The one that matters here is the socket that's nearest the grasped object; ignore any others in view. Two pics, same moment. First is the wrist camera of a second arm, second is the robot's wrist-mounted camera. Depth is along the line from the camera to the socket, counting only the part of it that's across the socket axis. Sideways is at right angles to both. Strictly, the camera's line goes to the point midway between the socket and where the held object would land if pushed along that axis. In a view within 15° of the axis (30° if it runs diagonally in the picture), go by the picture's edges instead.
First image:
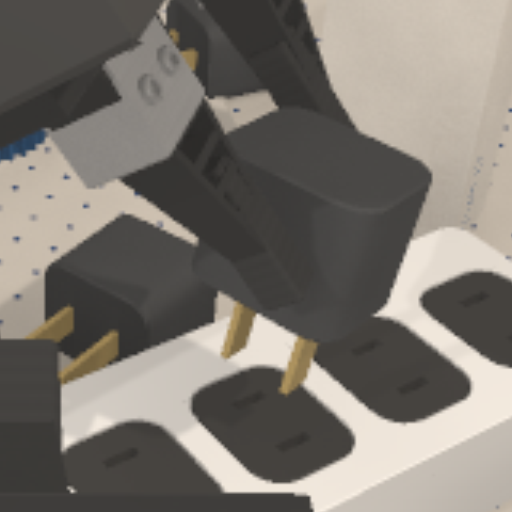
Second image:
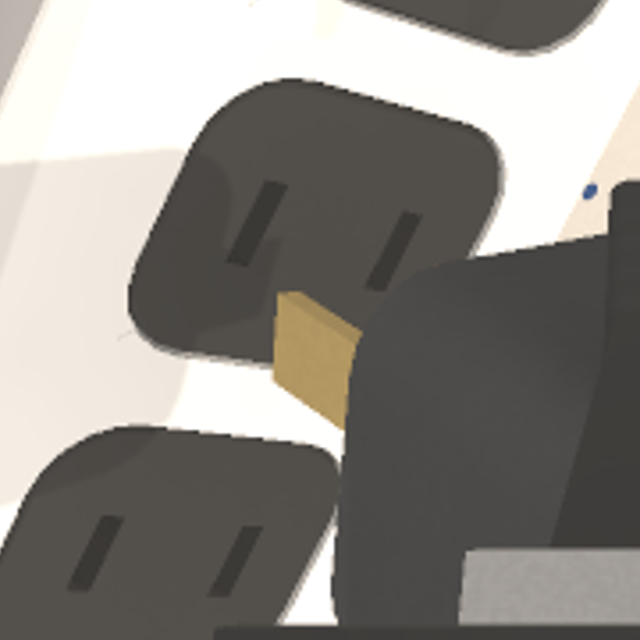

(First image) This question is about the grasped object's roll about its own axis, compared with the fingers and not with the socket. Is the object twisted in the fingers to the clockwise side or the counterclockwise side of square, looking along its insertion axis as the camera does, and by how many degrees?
the clockwise side, 20 degrees

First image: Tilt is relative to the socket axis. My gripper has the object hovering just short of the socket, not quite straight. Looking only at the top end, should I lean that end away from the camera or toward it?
Toward the camera.

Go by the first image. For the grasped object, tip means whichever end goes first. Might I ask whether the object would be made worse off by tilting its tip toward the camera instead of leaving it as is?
Yes

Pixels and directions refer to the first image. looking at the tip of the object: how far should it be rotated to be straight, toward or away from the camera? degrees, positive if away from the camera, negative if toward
+6°

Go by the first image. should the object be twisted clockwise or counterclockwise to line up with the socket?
clockwise

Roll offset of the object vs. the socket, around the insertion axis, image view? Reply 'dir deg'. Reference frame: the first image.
ccw 18

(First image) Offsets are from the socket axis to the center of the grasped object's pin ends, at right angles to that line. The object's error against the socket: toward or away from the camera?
Away

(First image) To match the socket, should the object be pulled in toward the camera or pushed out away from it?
Pulled in

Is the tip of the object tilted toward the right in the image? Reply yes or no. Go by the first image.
no

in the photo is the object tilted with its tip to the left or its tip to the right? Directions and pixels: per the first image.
left

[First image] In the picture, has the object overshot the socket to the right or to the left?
It has overshot to the left.

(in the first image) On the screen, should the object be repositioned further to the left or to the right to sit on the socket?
It should be repositioned further to the right.

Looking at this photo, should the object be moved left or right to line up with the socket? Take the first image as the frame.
It should be moved right.
